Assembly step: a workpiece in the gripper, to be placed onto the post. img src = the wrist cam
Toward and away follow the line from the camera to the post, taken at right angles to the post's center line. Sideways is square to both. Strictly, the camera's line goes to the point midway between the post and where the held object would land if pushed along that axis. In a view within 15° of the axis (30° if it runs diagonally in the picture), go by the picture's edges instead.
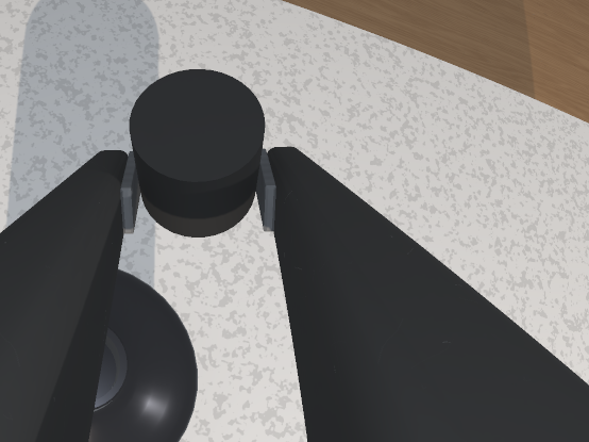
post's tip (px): [79, 363]
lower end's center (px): [198, 185]
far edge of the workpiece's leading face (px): [216, 139]
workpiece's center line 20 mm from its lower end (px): [197, 125]
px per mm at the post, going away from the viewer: 5.3
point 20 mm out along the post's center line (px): [82, 347]
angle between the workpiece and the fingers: 55°
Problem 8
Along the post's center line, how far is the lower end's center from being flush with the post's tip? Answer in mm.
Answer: Unclear from nearly end-on: roughly 0 to 12 mm. A side view would help.
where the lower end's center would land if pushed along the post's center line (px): [188, 204]
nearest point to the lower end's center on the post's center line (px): [80, 356]
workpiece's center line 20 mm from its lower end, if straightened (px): [222, 134]
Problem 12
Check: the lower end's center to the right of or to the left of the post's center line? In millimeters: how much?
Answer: right, 7.0 mm
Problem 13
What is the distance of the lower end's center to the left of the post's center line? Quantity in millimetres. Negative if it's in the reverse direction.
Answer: -7.0
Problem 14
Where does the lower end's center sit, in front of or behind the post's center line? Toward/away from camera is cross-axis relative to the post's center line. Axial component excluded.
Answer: behind
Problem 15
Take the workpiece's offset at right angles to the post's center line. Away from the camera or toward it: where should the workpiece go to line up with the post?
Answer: Toward it
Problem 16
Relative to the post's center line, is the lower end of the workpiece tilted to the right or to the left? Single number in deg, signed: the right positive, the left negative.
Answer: 13
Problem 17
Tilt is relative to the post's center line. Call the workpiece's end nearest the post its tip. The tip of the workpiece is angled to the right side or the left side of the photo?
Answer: It is angled to the right side.
